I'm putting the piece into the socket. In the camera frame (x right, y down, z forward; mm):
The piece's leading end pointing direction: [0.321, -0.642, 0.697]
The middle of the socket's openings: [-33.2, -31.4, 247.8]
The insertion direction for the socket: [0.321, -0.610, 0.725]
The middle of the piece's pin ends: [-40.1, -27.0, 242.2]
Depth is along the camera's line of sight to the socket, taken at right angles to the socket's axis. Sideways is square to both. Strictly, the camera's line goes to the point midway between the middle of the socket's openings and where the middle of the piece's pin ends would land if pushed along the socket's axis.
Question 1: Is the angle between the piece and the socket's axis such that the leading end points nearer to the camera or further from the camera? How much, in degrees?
2° nearer
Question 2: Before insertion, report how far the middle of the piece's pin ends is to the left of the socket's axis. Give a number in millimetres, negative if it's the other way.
4
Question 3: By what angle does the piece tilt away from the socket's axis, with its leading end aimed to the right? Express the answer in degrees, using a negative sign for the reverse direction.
-1
